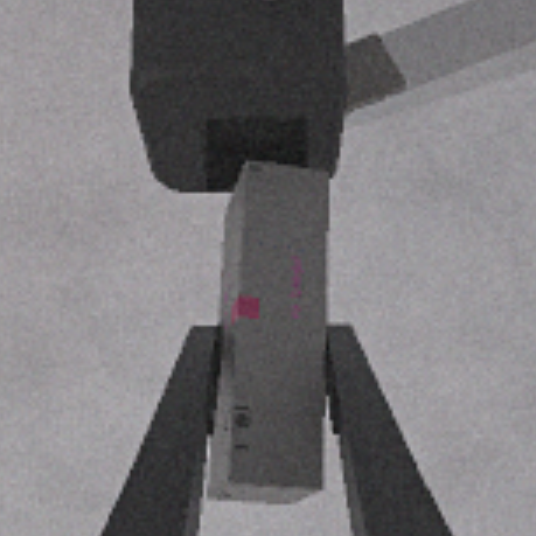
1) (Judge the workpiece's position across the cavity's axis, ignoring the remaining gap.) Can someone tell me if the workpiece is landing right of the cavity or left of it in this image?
It's landing right of it.

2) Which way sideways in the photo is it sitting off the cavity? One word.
right

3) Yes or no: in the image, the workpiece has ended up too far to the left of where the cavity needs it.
No

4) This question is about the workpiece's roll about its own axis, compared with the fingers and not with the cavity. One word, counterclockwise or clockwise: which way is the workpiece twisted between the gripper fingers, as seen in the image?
clockwise

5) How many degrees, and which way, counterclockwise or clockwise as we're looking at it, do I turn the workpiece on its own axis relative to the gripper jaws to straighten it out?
13 degrees counterclockwise

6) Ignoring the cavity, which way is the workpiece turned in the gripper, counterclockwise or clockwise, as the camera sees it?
It's turned clockwise in the gripper.

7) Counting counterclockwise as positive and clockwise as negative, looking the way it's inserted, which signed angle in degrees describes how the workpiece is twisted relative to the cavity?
-13°

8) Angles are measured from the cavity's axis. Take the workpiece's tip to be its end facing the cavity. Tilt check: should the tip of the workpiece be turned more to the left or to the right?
left

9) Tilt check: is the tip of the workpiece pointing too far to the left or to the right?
right

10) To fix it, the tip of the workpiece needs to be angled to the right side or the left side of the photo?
It needs to be angled to the left side.
